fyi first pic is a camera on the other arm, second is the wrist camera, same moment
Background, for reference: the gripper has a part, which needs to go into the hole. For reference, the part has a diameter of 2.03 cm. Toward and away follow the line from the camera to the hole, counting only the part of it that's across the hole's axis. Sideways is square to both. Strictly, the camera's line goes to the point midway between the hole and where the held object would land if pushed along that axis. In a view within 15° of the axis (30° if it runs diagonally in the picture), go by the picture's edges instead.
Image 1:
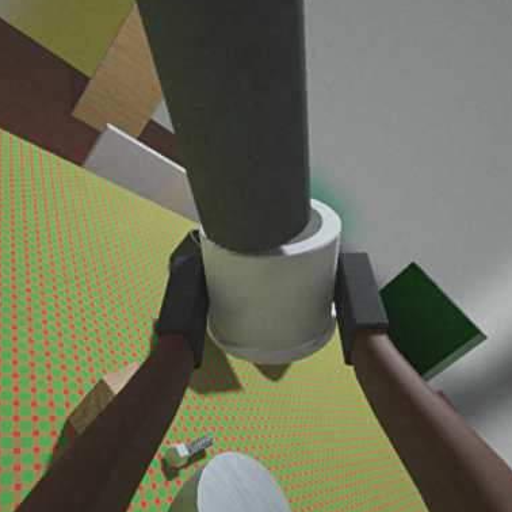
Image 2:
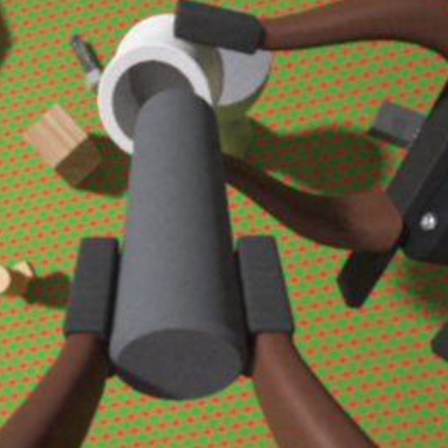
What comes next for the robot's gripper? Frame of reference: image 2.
Tilt the part's rear end 9.6 degrees to the left and 3.5 degrees nearer to the camera, pivoting on its tip. Shift the part 7 mm to the left and 1 mm nearer to the camera. Then push it straight in.
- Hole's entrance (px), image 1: [269, 220]
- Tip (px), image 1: [256, 220]
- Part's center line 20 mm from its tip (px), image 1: [239, 109]
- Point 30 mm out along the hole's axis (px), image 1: [265, 45]
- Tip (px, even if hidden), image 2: [176, 128]
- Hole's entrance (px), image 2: [154, 107]
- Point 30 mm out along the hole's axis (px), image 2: [130, 157]
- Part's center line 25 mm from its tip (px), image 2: [177, 185]
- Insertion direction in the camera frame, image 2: [0.14, -0.64, 0.76]
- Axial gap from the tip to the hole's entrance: 3 mm
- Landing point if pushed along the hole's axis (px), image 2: [178, 123]
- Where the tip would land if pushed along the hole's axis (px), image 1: [257, 235]
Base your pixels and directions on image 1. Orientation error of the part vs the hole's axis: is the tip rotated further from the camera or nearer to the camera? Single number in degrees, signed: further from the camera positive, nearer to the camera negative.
8.7
